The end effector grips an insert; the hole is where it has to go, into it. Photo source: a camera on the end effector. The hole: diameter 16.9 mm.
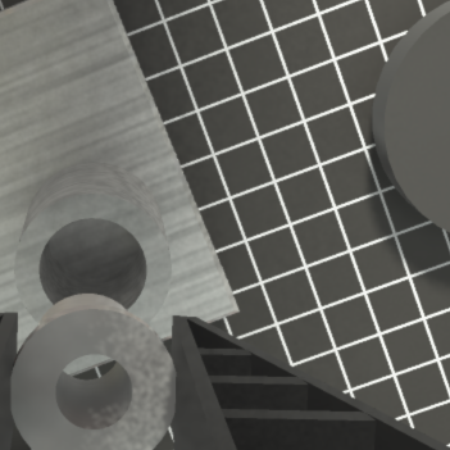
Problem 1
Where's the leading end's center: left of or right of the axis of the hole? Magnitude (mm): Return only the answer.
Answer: Left, 0.5 mm
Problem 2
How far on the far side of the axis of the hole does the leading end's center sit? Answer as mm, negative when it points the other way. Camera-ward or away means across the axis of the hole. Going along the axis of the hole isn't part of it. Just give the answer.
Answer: 1.9
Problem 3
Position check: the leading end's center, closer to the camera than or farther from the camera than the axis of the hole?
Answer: Farther
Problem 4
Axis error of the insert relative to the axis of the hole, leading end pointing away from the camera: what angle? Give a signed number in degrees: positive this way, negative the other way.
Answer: 5.8
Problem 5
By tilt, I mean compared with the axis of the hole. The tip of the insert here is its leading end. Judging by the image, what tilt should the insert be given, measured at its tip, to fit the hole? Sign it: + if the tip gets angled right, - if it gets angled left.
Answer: 3.3°
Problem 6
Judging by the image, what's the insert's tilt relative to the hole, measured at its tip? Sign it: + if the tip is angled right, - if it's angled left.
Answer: -3.3°
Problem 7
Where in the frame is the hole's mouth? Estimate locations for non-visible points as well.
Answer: (92, 270)
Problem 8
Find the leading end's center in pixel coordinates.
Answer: (87, 347)
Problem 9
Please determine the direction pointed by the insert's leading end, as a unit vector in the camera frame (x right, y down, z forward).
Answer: [-0.05, -0.07, 1.00]
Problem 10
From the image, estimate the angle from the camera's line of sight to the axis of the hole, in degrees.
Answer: 18.4°
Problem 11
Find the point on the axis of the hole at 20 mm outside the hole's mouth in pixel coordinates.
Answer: (91, 317)
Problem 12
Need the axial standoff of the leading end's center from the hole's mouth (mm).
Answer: 25.9 mm
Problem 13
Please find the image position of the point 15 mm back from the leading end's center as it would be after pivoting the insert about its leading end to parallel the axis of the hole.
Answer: (85, 398)
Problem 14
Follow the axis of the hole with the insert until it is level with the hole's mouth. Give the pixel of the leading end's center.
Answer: (89, 281)
